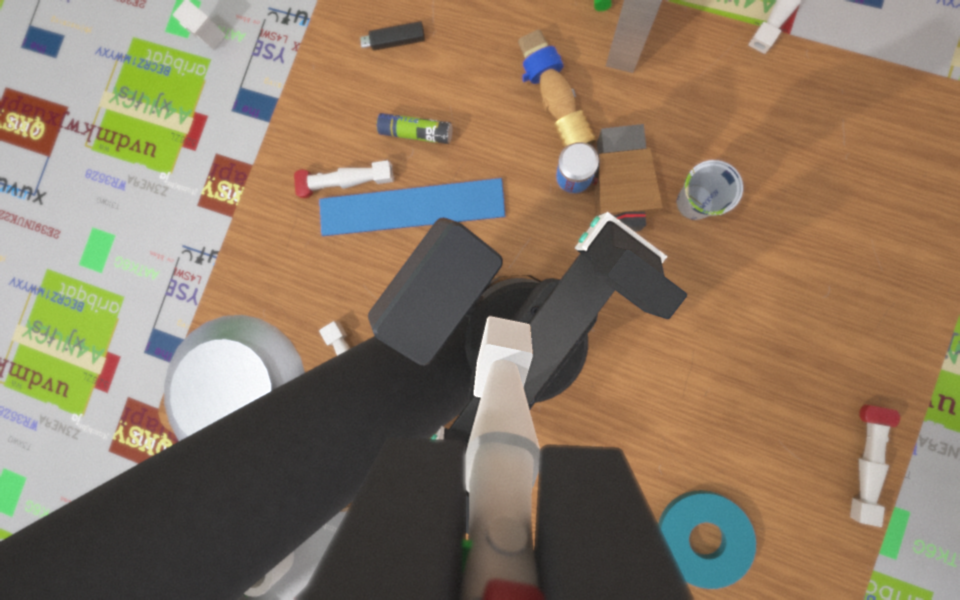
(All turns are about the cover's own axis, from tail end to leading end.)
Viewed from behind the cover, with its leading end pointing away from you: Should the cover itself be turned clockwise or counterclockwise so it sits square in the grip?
Counterclockwise
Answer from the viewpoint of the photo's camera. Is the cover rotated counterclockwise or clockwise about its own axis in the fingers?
Clockwise
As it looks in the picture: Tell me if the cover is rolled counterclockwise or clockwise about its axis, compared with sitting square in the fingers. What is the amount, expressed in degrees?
11° clockwise
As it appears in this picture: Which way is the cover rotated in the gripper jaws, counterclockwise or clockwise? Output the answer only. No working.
Clockwise
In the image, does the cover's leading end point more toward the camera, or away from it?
Away
